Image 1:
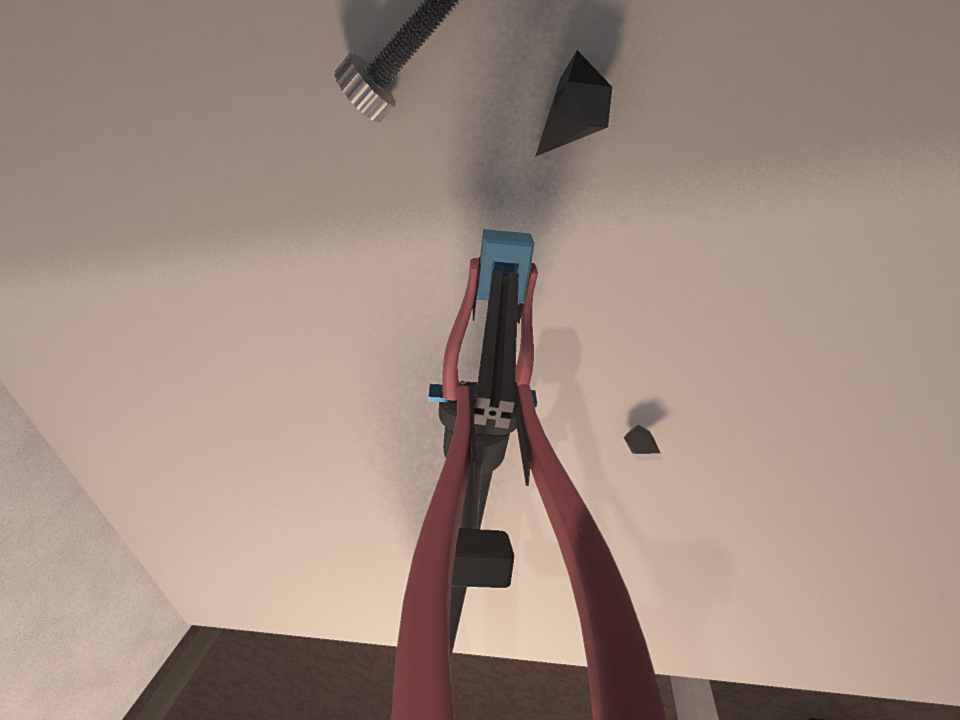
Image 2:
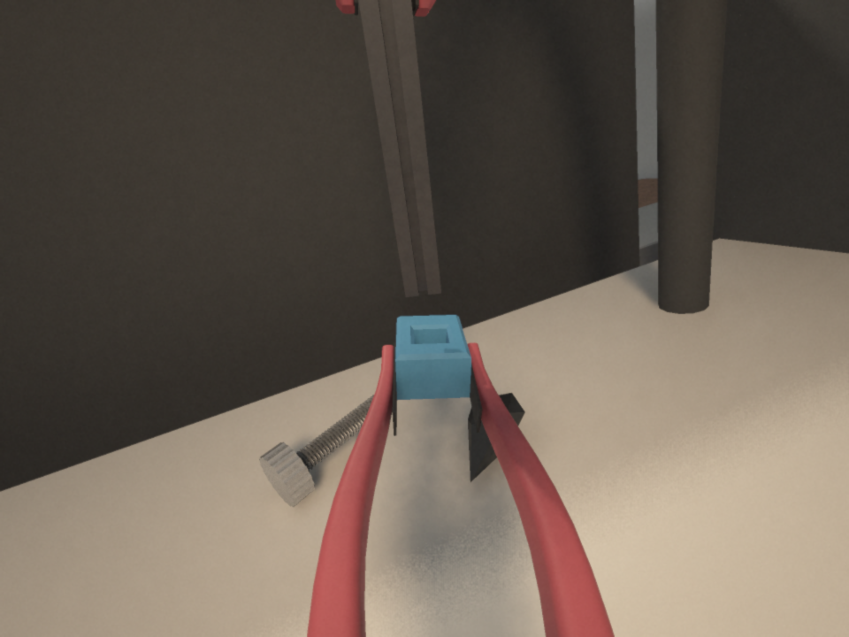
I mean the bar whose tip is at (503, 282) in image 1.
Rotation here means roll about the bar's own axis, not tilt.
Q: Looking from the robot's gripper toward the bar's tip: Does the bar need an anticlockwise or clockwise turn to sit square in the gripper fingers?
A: anticlockwise
